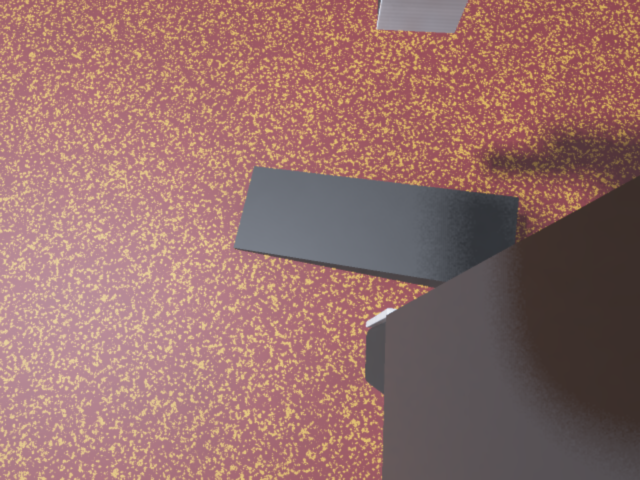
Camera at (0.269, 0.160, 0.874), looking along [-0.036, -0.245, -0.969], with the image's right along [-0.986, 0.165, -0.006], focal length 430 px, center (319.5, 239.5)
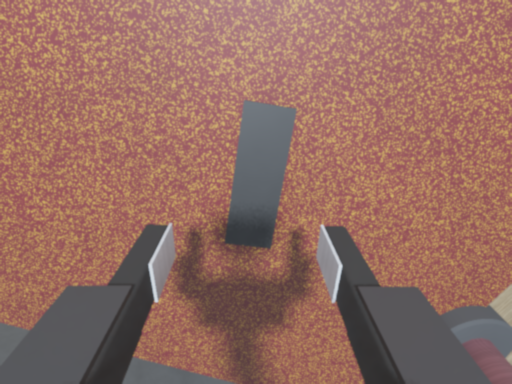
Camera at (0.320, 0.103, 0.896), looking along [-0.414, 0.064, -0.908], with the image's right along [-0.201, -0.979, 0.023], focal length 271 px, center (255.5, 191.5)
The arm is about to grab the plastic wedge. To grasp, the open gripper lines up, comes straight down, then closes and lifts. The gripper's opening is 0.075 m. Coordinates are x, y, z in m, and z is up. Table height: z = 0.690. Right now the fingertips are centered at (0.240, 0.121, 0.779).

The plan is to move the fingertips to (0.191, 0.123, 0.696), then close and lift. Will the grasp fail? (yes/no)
no

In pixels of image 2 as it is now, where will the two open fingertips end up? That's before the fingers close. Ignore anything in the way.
(214, 230) and (300, 231)

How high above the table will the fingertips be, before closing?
0.006 m

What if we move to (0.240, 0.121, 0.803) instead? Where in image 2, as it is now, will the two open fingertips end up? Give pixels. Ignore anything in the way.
(160, 271) and (330, 272)

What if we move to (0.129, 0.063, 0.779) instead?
(311, 359) and (421, 358)
